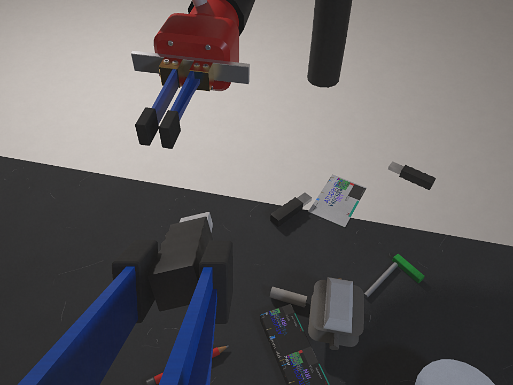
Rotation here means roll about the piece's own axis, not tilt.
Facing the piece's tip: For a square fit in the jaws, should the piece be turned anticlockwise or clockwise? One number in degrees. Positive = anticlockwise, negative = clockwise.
13

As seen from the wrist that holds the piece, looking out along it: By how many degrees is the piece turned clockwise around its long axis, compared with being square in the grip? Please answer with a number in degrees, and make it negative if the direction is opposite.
-13

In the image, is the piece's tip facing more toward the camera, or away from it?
away

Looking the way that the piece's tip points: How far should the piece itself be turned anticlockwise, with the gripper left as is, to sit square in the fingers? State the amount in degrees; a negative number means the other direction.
-13
